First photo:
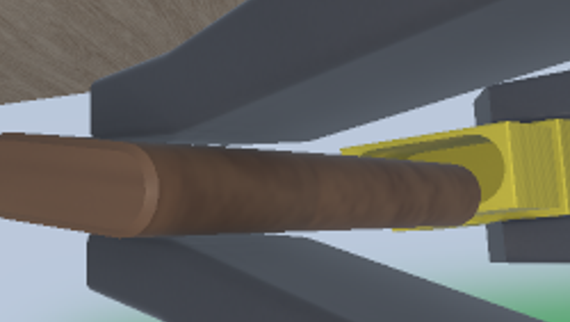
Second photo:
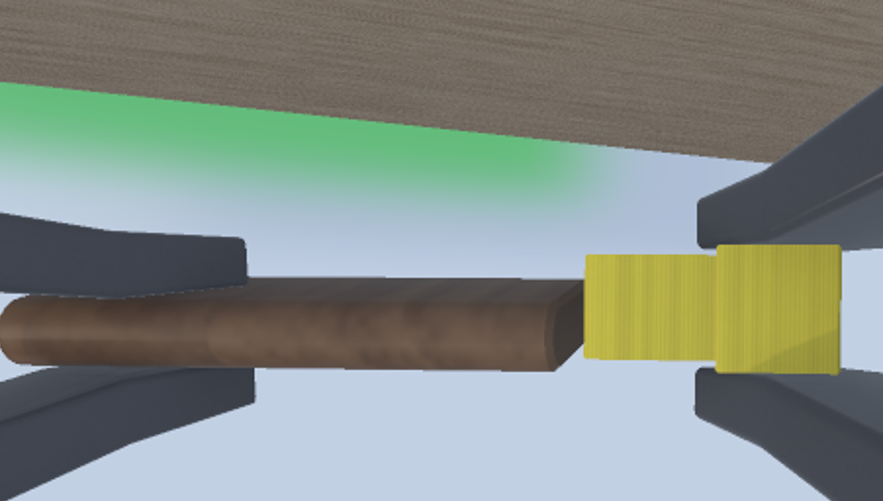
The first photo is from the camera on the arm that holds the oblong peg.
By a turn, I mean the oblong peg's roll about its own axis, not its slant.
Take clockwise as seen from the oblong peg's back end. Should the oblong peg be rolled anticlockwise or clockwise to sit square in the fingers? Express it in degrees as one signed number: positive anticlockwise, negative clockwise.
4.4

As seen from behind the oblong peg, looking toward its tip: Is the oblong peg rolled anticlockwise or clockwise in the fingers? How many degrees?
4.4° clockwise
